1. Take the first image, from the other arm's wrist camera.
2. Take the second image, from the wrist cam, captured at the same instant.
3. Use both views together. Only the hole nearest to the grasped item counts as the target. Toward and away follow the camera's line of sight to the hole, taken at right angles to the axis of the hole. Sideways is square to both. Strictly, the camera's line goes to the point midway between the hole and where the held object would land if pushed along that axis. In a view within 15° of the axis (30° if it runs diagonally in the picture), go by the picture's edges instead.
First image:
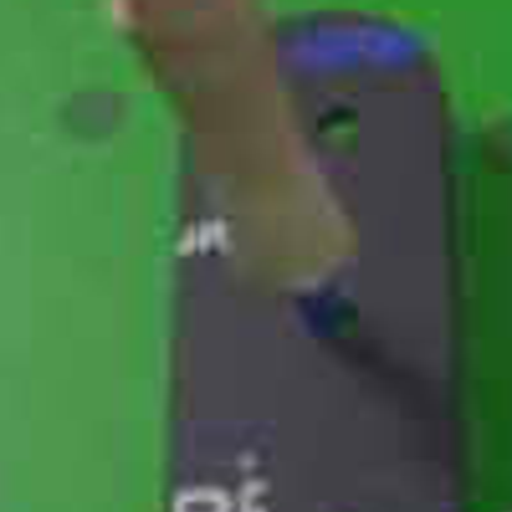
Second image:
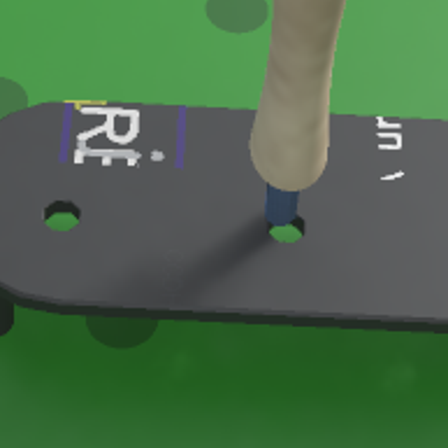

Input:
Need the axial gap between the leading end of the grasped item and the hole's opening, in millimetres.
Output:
0.2 mm
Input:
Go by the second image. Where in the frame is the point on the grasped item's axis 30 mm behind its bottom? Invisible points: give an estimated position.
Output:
[302, 46]
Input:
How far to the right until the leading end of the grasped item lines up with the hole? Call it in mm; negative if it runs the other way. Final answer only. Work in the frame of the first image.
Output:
1.3
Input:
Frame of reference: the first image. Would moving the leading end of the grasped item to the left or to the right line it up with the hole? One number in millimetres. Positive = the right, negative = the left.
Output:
1.3
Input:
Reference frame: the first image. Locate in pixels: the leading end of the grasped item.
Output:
[328, 327]
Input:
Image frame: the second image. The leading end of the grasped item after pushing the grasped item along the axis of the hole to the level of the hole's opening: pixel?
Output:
[279, 218]
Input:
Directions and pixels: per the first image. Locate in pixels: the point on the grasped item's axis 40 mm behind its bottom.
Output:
[205, 48]
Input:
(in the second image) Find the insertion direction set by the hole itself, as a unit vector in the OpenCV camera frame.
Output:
[-0.07, 0.63, 0.77]
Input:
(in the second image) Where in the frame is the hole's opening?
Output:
[286, 226]
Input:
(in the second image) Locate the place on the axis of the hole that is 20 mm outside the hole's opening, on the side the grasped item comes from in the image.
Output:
[302, 117]
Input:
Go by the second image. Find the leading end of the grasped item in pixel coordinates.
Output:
[279, 217]
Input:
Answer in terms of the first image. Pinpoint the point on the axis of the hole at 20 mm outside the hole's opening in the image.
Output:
[286, 195]
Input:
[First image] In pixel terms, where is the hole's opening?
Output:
[340, 319]
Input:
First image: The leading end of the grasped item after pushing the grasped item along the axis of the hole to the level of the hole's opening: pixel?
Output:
[329, 327]
